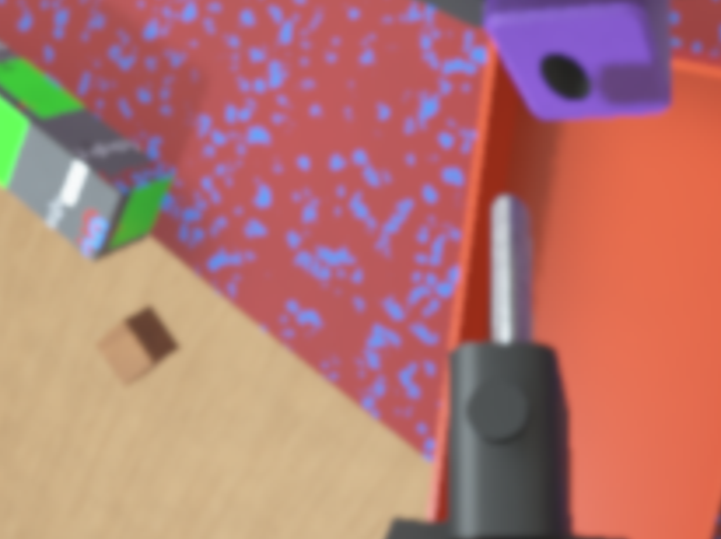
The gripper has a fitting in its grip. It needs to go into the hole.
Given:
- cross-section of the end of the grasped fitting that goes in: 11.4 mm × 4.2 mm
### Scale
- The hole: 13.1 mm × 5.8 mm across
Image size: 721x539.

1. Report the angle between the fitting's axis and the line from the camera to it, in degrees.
64.6°
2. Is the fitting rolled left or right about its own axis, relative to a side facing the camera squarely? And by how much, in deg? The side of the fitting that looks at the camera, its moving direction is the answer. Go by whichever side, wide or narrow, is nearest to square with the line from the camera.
left, 5.7°
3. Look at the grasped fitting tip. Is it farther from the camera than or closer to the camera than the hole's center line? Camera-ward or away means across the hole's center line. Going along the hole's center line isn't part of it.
farther
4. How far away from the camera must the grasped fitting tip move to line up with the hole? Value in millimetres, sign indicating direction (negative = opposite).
-3
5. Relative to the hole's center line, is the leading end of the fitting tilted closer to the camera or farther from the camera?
farther
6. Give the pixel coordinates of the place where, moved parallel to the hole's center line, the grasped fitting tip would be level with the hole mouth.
x=519, y=87
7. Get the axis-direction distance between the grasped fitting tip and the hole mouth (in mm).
17 mm
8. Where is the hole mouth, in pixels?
x=565, y=78
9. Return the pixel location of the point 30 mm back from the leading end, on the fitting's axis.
x=515, y=473
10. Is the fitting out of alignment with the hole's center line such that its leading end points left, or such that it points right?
left
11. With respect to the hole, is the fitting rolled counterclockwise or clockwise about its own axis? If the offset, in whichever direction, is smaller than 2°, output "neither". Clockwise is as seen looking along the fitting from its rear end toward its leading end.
clockwise
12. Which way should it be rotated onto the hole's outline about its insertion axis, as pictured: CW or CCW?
CCW
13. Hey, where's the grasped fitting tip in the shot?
x=512, y=216
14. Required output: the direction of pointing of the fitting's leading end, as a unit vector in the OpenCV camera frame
[0.00, -0.91, 0.41]
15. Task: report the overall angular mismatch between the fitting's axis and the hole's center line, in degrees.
7.0°
